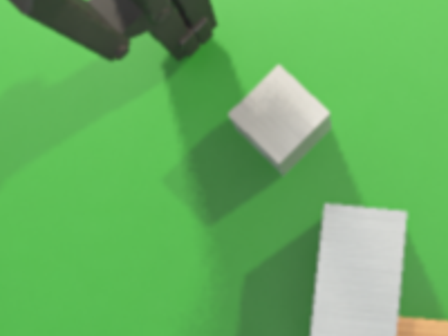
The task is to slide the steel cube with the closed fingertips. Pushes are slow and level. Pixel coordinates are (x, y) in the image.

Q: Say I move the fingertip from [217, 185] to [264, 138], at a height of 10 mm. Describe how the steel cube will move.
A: It slides along with almost no turn.
